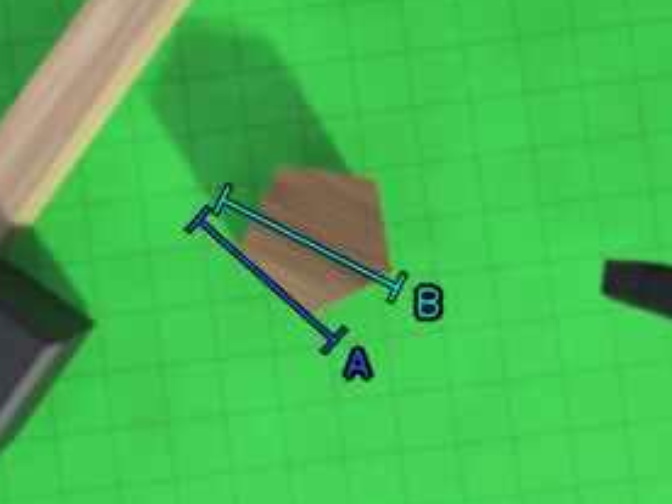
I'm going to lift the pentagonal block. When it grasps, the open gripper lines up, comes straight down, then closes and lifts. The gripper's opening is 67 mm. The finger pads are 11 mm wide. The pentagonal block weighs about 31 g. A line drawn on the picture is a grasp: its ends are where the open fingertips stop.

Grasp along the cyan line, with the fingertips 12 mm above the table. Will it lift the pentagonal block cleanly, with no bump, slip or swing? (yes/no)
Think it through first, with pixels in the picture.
Open fingertips: (222, 199) and (397, 287)
Way in: clear.
The fingers overlap it by 21 mm from their tips.
Width at the pads: 45 mm
Once gripped, the pads press on it head-on.
Weight: about 31 g
Center of mass: (314, 236), 4 mm horizontally from the middle of where it's gripped
The pads can hold that.
Answer: yes
